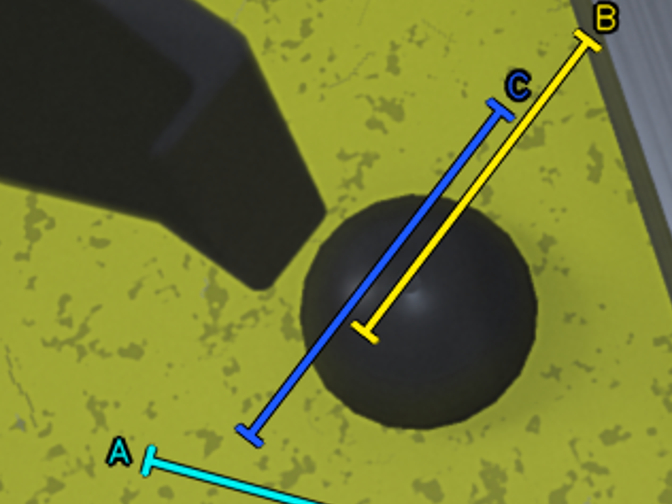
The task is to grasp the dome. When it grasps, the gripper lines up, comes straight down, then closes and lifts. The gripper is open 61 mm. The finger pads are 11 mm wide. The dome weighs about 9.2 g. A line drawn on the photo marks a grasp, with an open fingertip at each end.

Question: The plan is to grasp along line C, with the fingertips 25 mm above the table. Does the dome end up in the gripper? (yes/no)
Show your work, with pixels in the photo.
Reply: Open fingertips: (249, 435) and (500, 109)
Way in: clear.
Between the pads: nothing. They close 6 mm short of it.
Answer: no
